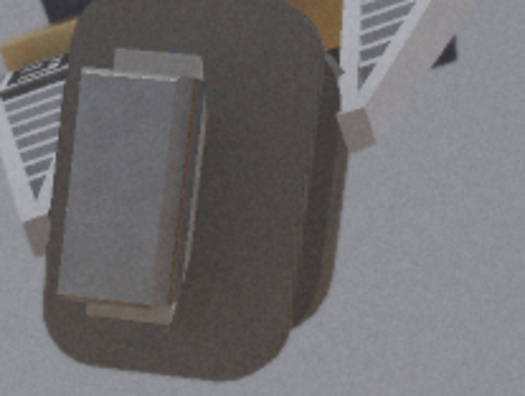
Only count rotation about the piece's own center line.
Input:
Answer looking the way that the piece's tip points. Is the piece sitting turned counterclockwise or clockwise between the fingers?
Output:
Counterclockwise
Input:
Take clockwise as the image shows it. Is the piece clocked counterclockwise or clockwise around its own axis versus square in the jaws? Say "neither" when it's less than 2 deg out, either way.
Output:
Clockwise
